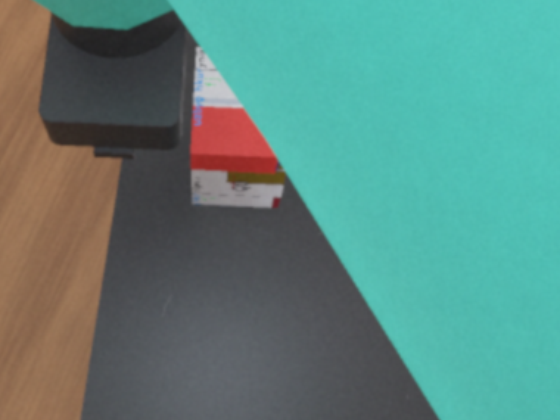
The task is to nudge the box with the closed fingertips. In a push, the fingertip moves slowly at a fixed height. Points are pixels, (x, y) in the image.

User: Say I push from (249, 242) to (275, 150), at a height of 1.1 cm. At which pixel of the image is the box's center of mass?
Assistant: (239, 131)

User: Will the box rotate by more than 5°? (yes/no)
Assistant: yes
